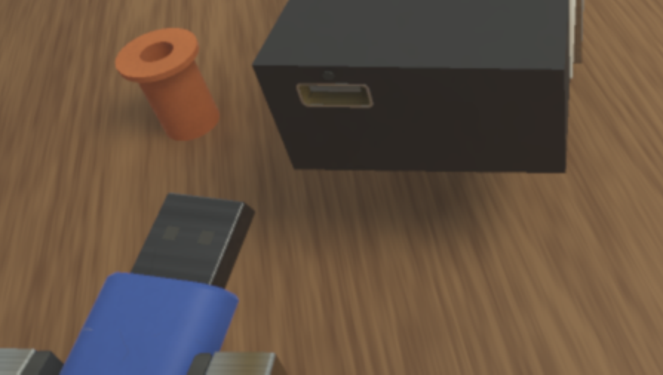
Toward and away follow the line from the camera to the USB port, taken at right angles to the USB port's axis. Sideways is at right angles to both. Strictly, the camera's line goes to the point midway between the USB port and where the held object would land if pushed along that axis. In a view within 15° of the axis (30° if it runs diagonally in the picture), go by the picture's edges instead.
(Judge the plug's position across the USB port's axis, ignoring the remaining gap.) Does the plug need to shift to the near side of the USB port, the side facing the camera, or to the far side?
far

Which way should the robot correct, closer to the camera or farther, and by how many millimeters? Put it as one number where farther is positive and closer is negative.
+3 mm

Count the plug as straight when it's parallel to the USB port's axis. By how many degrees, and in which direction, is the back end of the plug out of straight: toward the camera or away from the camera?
19°, away from the camera

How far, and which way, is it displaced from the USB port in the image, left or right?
11 mm left

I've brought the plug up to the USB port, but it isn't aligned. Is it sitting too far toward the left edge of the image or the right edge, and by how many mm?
The left edge, 11 mm
